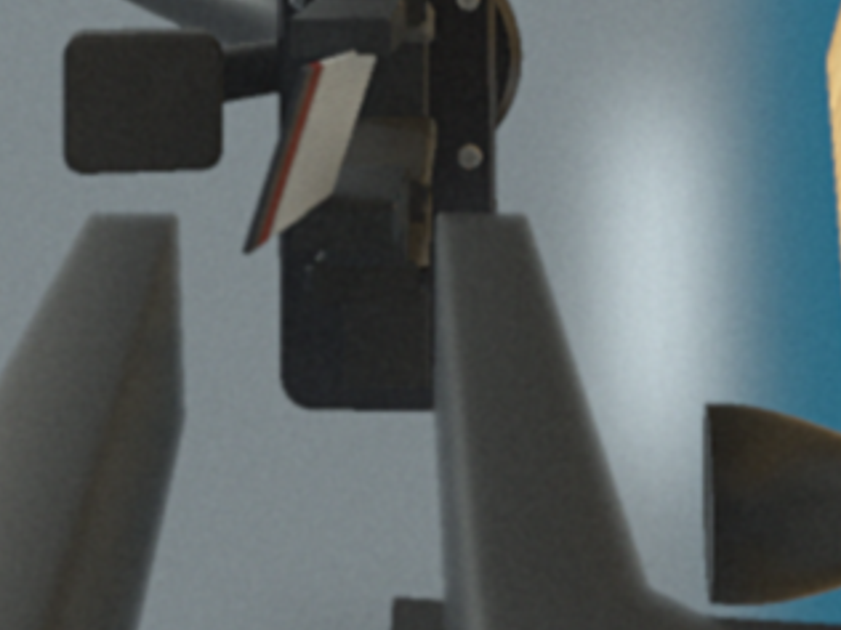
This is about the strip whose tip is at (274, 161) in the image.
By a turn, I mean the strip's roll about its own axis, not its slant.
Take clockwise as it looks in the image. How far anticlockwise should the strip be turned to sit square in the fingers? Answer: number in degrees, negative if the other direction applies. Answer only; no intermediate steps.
+19
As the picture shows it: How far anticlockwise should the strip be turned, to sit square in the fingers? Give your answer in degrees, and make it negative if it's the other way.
+19
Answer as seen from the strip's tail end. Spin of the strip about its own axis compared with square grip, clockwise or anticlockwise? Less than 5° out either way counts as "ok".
anticlockwise
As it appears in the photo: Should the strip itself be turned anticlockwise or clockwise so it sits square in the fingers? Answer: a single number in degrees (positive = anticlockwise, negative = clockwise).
+19
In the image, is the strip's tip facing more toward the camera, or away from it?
toward
